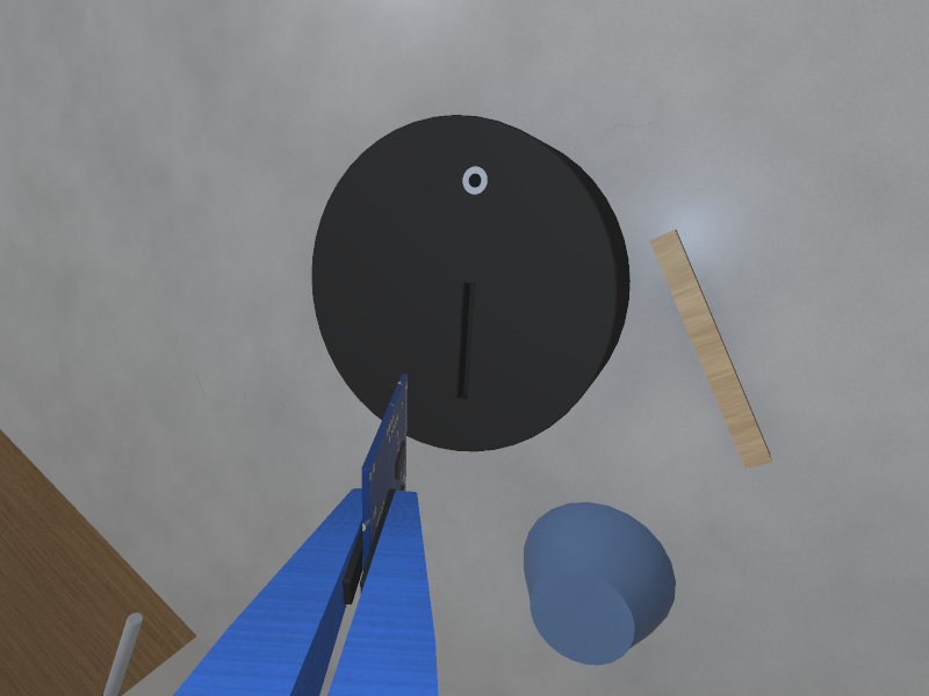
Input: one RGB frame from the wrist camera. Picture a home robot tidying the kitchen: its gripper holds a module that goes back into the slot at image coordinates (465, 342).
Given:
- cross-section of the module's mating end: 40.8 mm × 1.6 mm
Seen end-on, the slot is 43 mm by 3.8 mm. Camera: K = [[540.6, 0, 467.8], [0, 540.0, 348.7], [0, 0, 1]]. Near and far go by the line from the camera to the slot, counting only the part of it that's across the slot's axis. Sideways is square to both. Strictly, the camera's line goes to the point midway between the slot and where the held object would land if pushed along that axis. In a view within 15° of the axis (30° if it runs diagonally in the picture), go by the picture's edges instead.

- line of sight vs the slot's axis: 26°
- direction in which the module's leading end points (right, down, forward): [0.03, -0.30, 0.95]
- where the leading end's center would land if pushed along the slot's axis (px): (463, 397)

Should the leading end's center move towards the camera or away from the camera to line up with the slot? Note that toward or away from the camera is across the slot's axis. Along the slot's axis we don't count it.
towards

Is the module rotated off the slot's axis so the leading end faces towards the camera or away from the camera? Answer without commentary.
away

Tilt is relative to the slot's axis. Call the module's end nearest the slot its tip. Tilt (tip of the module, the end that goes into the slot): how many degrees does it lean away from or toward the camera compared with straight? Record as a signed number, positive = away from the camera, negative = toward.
16°

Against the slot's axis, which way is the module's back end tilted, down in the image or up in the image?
down

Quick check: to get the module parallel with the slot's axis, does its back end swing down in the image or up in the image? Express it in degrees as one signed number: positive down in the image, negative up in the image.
-16
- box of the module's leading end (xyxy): [400, 374, 407, 496]
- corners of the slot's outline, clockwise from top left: (463, 283), (473, 284), (466, 399), (457, 398)
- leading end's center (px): (404, 437)

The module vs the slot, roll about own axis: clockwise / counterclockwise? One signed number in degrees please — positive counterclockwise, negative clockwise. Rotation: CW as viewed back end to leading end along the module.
0
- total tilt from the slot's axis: 22°
